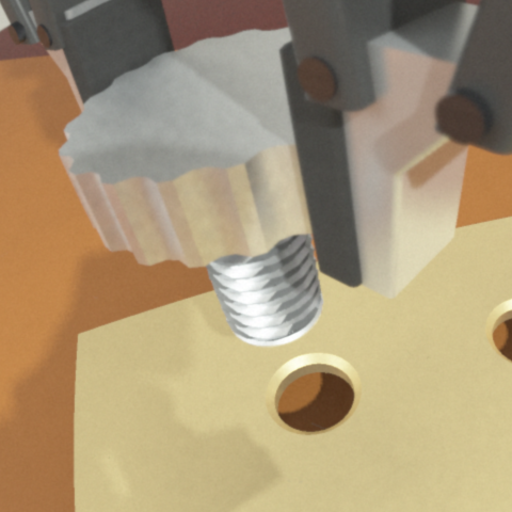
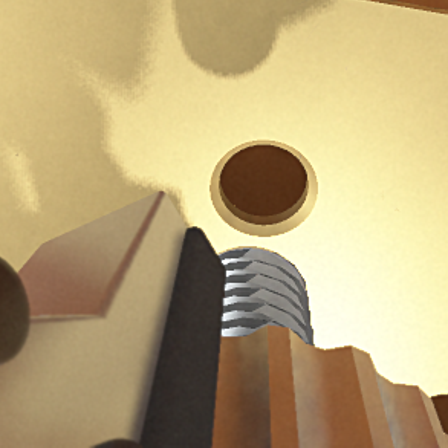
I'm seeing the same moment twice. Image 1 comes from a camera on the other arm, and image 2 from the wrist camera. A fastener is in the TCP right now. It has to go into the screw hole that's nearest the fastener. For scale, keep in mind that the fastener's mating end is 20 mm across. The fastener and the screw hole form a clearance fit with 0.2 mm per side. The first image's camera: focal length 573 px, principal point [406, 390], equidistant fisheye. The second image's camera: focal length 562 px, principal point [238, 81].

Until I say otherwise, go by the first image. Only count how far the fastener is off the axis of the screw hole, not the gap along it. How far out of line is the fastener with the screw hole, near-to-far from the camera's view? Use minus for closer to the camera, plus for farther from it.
-1.9 mm

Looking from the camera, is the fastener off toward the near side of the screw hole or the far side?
Near side

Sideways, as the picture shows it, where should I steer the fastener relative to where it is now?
Further right

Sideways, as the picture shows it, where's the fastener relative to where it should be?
Too far left

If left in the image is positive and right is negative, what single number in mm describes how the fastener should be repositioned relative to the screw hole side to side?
-2.7 mm
